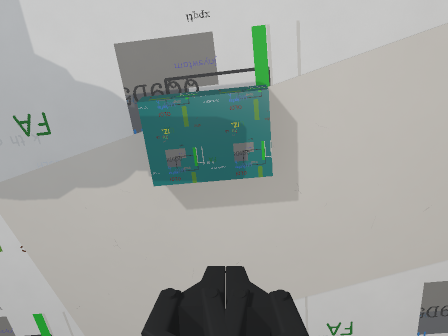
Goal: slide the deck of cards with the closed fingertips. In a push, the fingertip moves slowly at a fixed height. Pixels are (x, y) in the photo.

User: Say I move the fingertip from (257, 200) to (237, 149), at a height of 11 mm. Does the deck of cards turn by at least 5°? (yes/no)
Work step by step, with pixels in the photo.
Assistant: In the photo, it goes mostly up.
The center of mass is at (208, 136).
The push's line passes right of the center of mass.
Pushing up, right of the center of mass, turns it counterclockwise.
Answer: yes
